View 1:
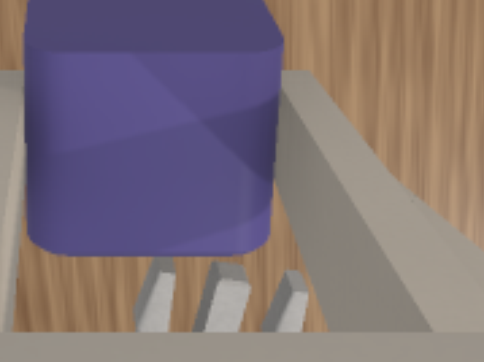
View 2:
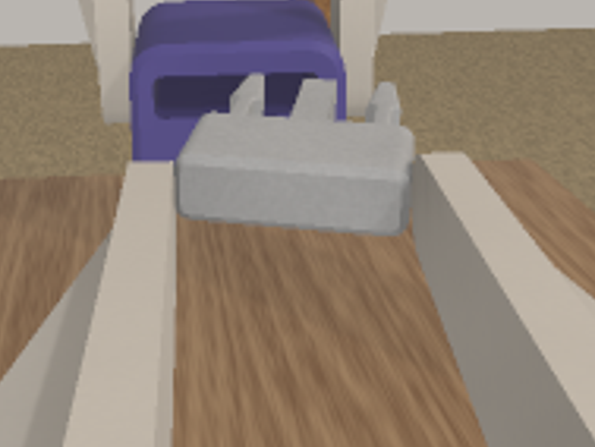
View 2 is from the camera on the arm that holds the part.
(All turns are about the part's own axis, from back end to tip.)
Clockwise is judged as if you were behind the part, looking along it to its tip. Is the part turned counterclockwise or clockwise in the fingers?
clockwise
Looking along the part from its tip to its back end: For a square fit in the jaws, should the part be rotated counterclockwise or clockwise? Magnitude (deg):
clockwise, 2°
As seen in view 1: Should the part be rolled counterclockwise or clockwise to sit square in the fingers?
clockwise
